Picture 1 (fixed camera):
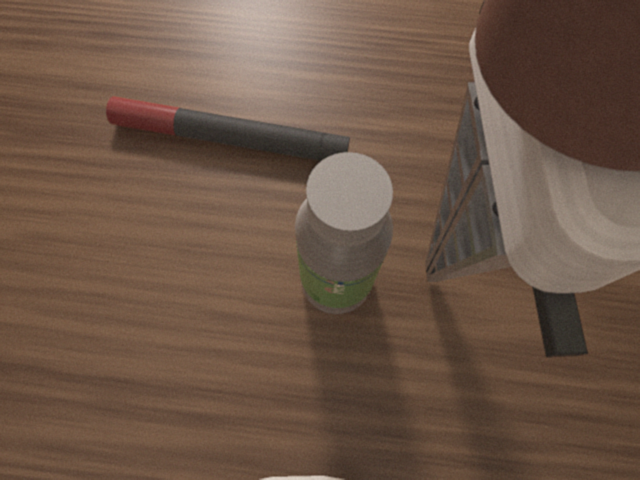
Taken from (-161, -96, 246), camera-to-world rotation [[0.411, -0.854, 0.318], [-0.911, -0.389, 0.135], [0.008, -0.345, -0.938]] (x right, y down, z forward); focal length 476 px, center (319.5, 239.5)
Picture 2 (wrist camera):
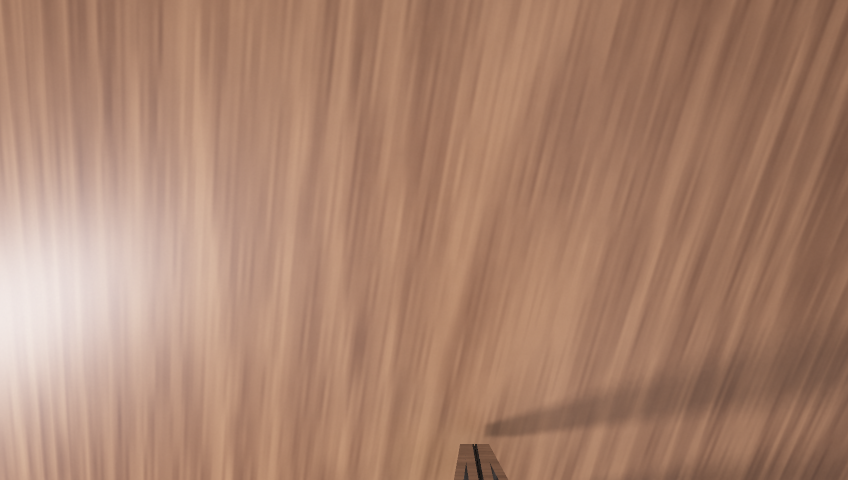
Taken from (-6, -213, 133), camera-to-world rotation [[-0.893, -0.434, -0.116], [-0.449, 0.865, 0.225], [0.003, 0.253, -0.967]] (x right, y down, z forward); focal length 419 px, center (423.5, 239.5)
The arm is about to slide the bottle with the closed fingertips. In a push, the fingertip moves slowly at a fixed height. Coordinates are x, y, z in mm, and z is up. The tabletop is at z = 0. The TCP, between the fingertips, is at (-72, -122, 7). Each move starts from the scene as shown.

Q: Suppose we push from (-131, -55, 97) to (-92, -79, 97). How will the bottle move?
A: It starts to tip over.

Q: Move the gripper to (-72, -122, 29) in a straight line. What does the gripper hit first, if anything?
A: Nothing
